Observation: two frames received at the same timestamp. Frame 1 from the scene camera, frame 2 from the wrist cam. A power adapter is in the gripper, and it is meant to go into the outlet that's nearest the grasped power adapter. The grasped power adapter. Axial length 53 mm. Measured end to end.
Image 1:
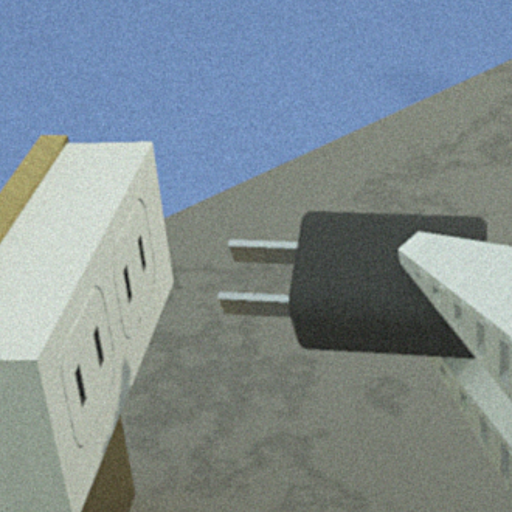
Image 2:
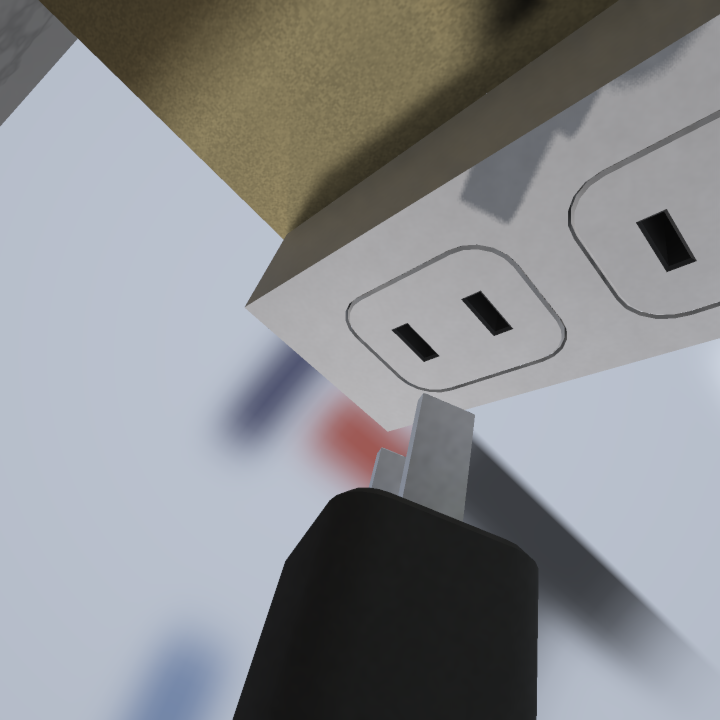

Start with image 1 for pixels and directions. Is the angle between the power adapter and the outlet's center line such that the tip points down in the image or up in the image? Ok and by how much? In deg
3 degrees up
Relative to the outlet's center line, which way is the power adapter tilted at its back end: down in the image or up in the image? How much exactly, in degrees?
3 degrees down
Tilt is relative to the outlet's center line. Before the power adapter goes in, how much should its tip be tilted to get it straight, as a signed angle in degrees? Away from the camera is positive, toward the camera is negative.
-3°
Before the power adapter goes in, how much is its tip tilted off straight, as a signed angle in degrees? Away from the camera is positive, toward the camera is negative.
+3°
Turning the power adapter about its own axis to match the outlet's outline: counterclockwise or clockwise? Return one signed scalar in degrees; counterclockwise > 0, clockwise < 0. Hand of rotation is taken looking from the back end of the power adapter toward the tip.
-28
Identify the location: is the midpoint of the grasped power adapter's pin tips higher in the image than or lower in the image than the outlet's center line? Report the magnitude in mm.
1.7 mm lower
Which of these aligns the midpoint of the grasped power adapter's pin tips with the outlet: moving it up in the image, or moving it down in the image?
Up
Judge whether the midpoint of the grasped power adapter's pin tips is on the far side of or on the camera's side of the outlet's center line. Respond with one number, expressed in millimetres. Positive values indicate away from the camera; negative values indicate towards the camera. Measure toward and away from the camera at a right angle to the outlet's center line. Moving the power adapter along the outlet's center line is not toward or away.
-0.2
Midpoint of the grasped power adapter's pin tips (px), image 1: (225, 276)
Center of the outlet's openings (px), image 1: (135, 268)
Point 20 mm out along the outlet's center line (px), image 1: (229, 268)
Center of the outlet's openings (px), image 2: (449, 329)
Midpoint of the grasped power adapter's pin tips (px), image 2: (423, 432)
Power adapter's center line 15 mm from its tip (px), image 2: (400, 550)
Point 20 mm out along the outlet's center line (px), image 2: (422, 445)
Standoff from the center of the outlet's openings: 19.3 mm
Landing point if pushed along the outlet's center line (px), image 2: (449, 320)
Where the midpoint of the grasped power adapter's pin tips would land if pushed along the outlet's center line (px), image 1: (134, 276)
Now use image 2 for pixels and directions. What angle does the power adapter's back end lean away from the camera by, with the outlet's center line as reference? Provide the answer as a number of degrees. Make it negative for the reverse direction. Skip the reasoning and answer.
-3
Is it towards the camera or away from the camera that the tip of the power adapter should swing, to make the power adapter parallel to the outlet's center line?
Towards
